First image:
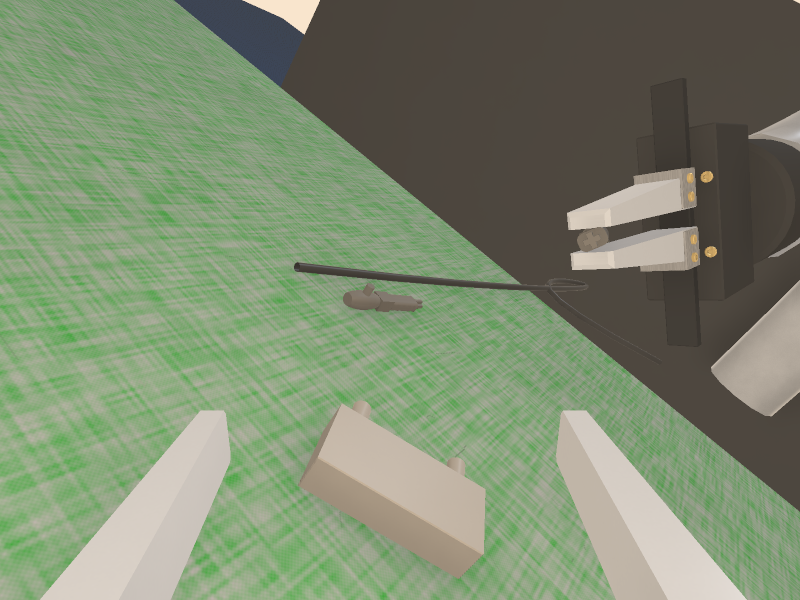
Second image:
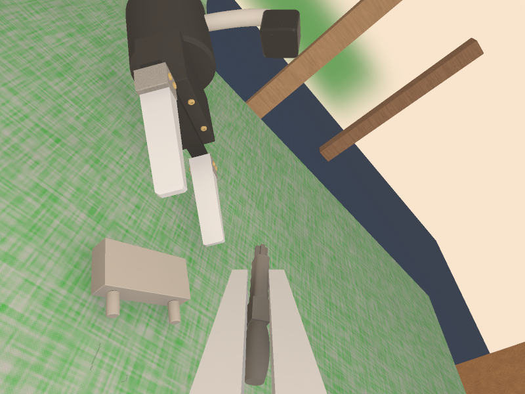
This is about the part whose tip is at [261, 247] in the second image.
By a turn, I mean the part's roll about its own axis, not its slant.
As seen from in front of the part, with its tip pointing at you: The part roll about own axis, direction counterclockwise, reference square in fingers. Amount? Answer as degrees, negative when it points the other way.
+18
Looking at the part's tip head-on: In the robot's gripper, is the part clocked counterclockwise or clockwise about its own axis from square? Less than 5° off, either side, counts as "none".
Counterclockwise
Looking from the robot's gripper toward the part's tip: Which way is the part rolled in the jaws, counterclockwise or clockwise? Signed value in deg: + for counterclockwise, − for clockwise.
-18
